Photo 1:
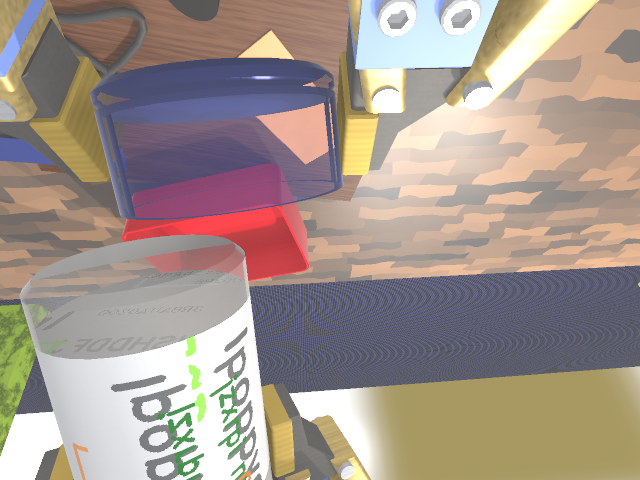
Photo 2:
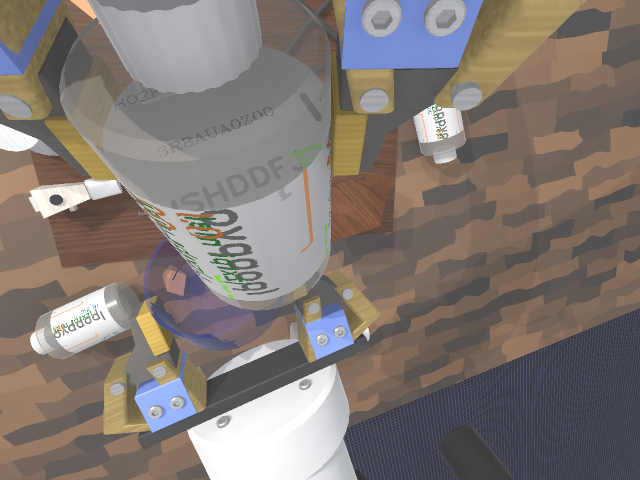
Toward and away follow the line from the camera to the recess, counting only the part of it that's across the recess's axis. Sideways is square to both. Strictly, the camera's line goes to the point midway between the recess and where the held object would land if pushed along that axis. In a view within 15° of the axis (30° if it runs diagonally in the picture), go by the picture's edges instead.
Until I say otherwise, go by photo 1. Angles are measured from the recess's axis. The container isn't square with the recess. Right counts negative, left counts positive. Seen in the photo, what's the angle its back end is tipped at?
2°
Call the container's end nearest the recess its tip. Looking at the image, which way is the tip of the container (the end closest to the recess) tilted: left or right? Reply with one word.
right
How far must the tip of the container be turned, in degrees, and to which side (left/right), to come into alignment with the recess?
2 degrees, left
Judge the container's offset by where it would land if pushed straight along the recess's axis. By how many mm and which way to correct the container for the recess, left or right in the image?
22.6 mm right
